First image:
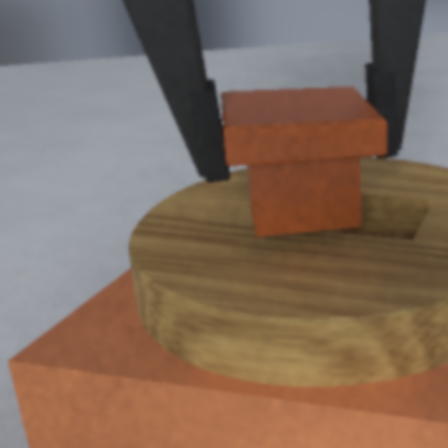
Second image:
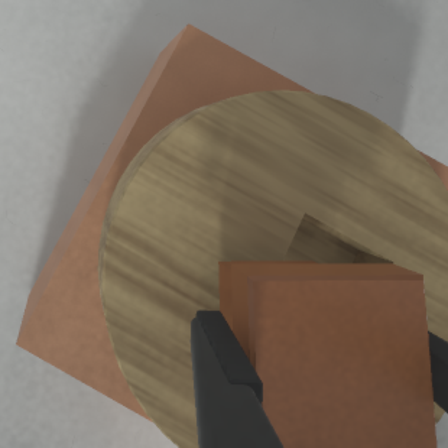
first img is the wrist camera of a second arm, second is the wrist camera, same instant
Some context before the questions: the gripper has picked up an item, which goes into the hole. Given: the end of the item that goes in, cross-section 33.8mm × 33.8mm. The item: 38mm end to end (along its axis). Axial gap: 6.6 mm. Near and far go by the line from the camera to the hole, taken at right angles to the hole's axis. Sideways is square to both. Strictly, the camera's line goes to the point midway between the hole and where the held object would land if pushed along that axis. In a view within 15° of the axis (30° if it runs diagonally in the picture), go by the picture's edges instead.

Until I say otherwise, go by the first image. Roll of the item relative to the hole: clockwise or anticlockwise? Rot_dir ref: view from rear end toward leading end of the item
anticlockwise

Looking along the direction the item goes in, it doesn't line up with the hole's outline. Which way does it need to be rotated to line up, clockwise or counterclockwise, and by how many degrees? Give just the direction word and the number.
clockwise 28.4

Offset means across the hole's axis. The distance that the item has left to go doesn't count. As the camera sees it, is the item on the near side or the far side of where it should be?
the near side

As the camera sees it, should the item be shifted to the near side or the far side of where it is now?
the far side

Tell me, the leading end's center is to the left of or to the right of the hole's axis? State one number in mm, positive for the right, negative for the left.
-25.1

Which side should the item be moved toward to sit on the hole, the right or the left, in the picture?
right
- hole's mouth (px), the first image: (374, 214)
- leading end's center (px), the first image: (302, 211)
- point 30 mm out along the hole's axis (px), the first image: (373, 136)
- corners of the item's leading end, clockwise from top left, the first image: (249, 198), (342, 190), (361, 226), (255, 237)
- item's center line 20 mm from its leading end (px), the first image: (300, 156)
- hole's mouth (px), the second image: (328, 284)
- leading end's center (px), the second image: (267, 311)
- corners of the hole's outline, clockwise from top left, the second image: (304, 212), (393, 262), (353, 357), (261, 306)
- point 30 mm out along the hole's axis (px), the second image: (395, 319)
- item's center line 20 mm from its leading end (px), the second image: (301, 339)
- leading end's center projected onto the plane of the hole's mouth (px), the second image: (258, 304)
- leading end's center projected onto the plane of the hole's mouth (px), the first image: (303, 229)

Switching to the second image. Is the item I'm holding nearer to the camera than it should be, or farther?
It's nearer than it should be.
